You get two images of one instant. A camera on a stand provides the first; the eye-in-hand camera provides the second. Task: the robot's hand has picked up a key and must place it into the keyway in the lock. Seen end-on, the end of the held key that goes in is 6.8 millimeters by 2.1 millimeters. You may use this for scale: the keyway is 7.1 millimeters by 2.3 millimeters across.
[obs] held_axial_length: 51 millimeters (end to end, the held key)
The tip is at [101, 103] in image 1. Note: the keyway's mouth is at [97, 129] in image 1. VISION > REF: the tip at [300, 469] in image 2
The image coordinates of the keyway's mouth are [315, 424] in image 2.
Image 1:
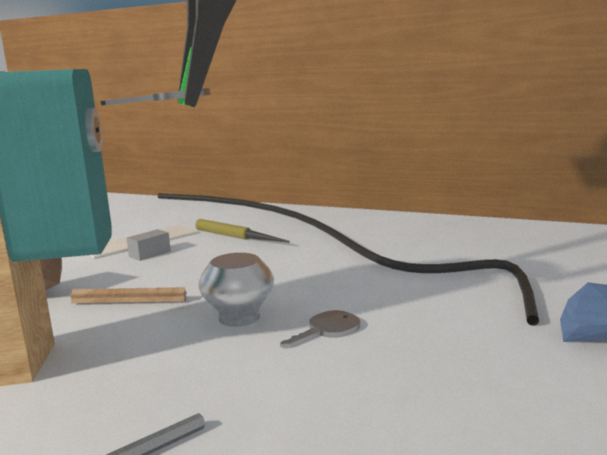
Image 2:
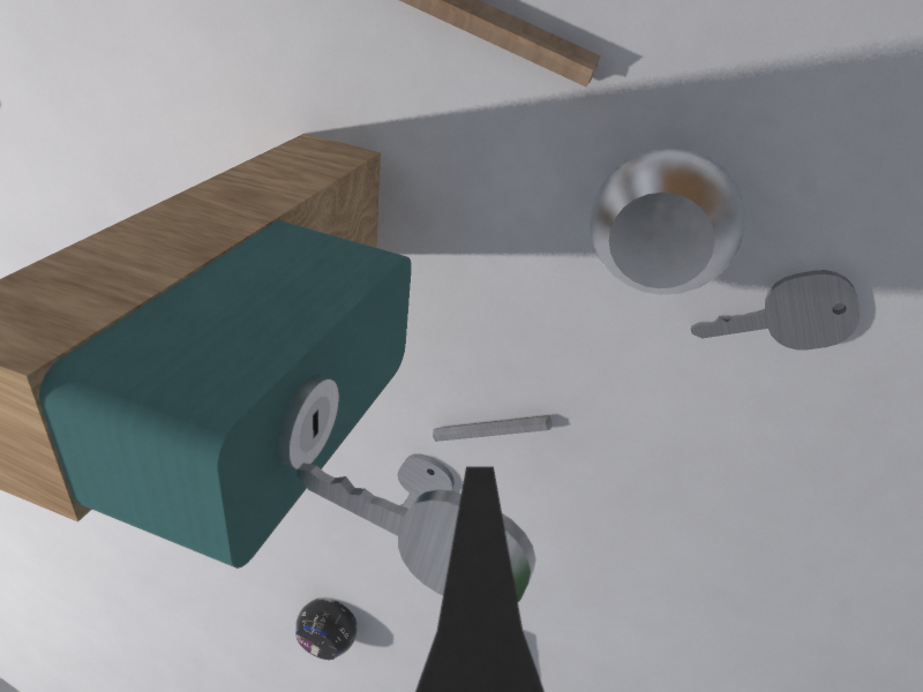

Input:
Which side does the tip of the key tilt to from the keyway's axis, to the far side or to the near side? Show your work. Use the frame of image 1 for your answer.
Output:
If it were straight, the key would be seen about 79° from end-on
It's seen about 74° from end-on
Its rear end leans 79 - 74 = 5° to the near side, so its tip points to the far side
Final answer: far side
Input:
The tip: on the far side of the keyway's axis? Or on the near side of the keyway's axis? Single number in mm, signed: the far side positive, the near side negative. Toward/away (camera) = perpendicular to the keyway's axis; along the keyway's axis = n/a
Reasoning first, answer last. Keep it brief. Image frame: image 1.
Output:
Image 1: tip at [101, 103], keyway at [97, 129]
Image 2: tip at [300, 469], keyway at [315, 424]
Let g be the gap along the axis, d the offset away from image 1's camera, and s the offset downward in image 1
s ≈ -12.3 mm
In image 1 it looks 3.3 mm out along the axis: 0.98 g + 0.2 d = 3.3
In image 2 it looks 9.6 mm across the axis (down is positive): -0.73 d - 0.69 s = 9.6
Solving: g = 3.7 mm, d = -1.5 mm
Final answer: -1.5
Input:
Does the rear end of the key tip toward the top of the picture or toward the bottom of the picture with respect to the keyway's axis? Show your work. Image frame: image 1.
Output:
Tip at [101, 103]
50 mm back along its center line: [207, 91]
If it were straight, that would be at [208, 97]
The difference has a component of 6.2 px toward the top of the picture
At about 2.15 px/mm, that's 6.2 / 2.15 = 2.9 mm
Its rear end leans asin(2.9 / 50) = 3° that way, so its tip points toward the bottom of the picture
Final answer: up
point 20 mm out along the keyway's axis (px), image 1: [140, 127]
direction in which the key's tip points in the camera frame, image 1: [-0.99, 0.12, -0.02]
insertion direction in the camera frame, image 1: [-0.99, 0.08, -0.14]
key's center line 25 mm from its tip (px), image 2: [407, 523]
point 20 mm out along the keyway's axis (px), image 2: [398, 453]
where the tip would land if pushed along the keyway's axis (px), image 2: [284, 463]
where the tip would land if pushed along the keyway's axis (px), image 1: [93, 103]
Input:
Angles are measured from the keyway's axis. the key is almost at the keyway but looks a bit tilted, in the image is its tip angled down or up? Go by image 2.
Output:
its tip is angled up.
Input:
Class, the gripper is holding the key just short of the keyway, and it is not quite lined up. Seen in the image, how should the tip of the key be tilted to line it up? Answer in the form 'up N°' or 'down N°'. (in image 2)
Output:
down 7°
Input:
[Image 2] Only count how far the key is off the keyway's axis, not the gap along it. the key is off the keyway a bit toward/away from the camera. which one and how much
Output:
toward, 7.4 mm
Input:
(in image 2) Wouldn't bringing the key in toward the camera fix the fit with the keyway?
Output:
No
